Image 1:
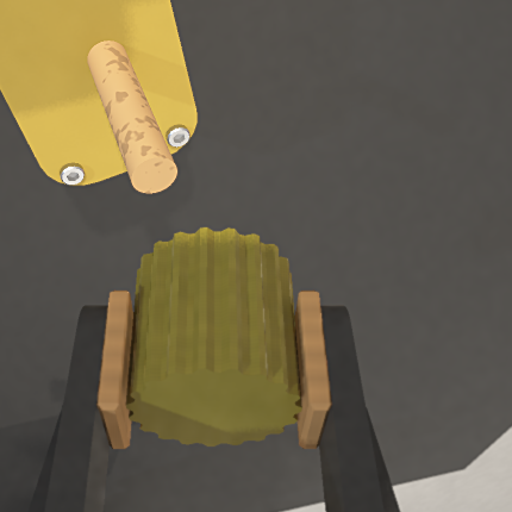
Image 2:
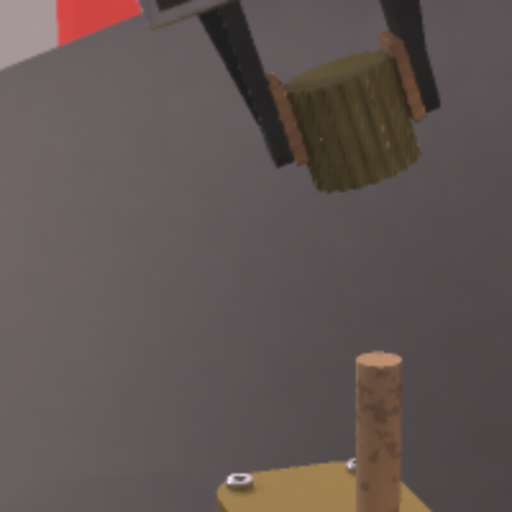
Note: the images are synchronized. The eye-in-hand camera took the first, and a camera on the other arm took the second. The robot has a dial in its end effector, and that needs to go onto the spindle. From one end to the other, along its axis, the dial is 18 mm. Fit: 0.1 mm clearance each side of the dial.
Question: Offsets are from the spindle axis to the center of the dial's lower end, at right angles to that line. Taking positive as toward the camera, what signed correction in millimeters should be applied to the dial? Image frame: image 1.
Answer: -10 mm
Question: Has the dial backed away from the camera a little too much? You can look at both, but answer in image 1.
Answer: No
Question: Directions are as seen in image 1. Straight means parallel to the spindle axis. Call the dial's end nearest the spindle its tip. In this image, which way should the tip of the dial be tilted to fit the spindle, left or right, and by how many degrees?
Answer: Left, 19 degrees
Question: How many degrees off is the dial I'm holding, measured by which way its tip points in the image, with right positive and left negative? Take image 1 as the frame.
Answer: 19°
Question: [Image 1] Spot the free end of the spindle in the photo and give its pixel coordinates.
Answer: (154, 175)
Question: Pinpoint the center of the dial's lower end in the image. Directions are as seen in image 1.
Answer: (214, 276)
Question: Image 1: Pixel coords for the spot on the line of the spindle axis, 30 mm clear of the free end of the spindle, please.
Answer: (213, 321)
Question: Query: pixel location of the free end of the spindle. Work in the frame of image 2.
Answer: (379, 359)
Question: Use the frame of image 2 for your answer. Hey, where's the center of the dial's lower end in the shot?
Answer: (367, 169)
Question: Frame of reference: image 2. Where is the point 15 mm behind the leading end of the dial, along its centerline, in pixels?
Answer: (340, 88)
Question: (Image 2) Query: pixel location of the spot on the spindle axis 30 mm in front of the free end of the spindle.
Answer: (380, 186)
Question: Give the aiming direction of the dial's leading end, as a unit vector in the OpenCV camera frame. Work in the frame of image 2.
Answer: [0.32, 0.89, 0.33]
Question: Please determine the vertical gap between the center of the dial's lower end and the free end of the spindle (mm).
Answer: 31 mm
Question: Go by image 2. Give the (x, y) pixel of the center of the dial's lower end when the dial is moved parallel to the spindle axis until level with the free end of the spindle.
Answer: (366, 340)
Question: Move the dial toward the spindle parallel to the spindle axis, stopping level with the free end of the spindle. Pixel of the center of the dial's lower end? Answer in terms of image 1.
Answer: (149, 124)
